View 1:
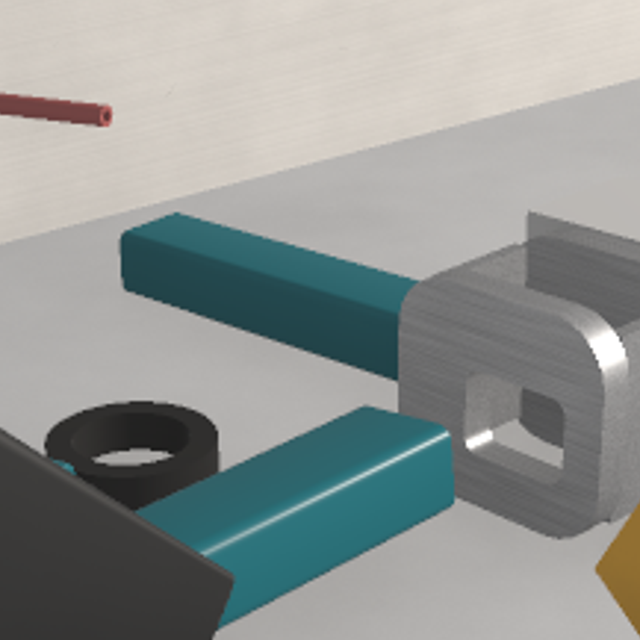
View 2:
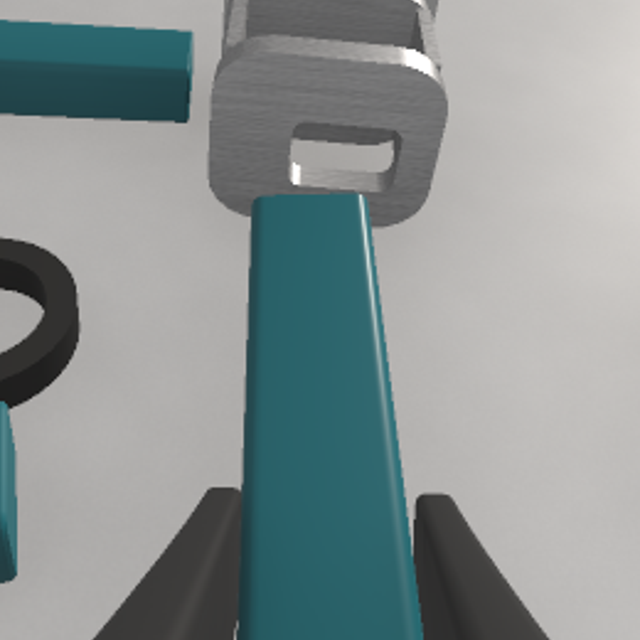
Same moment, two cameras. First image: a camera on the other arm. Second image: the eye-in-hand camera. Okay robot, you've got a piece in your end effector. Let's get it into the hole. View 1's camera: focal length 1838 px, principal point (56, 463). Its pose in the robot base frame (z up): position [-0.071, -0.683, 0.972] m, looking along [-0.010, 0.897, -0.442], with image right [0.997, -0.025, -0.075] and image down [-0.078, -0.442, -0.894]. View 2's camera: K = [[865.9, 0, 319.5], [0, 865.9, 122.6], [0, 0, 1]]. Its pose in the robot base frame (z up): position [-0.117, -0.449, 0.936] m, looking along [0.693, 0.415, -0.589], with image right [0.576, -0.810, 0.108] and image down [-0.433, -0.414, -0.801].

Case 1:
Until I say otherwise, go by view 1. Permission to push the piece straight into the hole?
Not yet. Swing the piece's rear end 2.1 degrees away from the camera, pivoting on its tip. Roll it 5.8 degrees clockwise, as seen from its rear end. Move the piece 3.3 mm down in the image and 6.2 mm toward the camera. Then slide it straight in.
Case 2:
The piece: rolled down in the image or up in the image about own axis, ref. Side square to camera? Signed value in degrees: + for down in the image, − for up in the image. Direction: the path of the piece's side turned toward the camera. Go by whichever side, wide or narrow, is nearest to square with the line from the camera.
+31.4
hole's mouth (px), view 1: (513, 427)
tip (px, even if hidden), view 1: (407, 455)
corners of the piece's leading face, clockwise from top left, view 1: (361, 405), (450, 427), (455, 506), (367, 481)
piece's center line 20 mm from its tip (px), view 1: (330, 493)
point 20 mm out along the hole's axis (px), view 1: (437, 462)
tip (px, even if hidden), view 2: (309, 224)
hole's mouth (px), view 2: (344, 158)
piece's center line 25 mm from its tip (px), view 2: (314, 325)
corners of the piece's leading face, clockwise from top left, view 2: (254, 195), (364, 193), (362, 250), (257, 253)
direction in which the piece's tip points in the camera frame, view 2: [-0.04, -0.60, 0.80]
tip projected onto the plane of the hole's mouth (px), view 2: (311, 158)
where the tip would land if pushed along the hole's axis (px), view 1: (483, 421)
